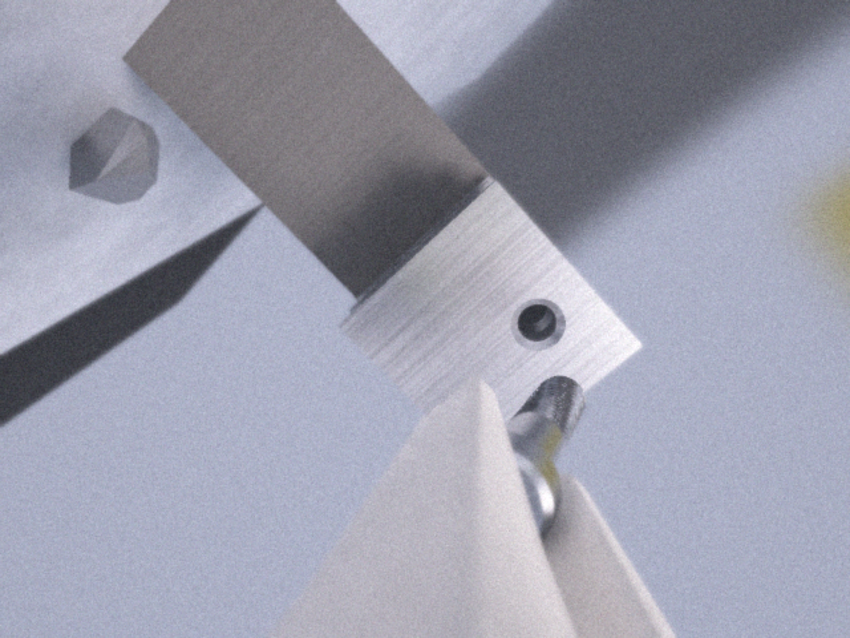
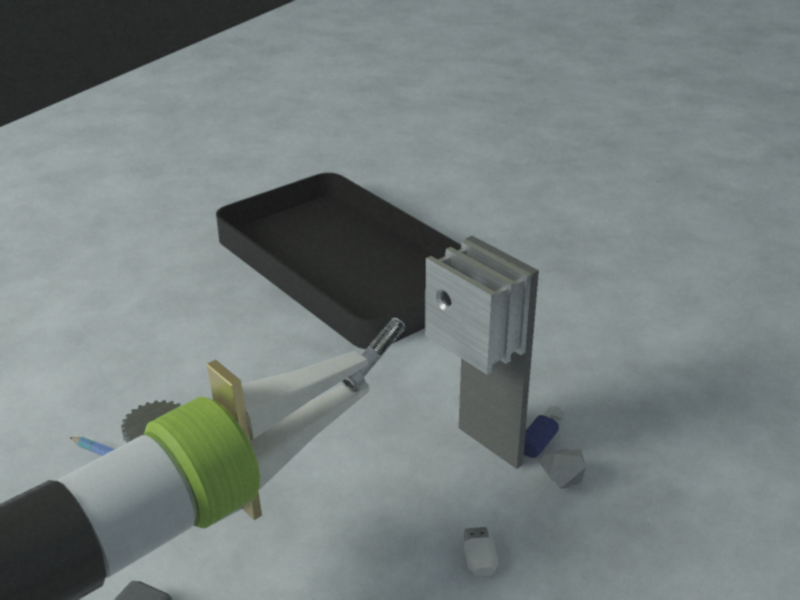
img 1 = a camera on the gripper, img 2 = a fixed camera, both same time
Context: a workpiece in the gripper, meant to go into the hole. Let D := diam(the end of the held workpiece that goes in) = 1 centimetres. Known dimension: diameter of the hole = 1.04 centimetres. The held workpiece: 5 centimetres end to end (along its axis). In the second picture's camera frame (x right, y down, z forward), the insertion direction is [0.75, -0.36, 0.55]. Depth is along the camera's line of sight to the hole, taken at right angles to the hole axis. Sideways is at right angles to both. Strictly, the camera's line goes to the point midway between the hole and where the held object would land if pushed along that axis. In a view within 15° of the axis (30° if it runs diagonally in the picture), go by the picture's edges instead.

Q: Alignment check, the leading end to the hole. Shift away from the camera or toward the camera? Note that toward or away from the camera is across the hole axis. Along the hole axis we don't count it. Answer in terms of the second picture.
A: away
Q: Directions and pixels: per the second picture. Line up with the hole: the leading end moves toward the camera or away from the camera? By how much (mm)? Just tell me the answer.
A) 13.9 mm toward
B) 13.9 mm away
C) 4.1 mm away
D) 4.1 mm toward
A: C
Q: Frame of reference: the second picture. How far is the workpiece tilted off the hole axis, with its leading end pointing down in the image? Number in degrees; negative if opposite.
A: -21
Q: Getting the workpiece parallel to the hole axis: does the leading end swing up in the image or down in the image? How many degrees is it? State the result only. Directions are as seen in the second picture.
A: down, 21°
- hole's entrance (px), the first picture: (538, 325)
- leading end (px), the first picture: (561, 398)
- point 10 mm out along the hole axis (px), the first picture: (543, 336)
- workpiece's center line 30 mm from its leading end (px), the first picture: (526, 450)
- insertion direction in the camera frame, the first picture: [0.04, -0.26, 0.96]
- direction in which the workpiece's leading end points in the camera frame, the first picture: [0.38, -0.15, 0.91]
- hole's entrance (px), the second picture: (443, 300)
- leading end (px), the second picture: (398, 323)
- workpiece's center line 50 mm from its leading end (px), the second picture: (348, 383)
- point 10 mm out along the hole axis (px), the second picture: (431, 306)
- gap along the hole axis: 39.9 mm
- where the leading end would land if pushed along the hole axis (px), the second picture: (447, 298)
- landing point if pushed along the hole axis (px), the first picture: (534, 339)
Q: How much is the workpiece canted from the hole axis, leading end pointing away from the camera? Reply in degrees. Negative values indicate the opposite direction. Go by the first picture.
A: 14
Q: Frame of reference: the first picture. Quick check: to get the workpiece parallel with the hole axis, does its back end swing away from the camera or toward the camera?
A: away
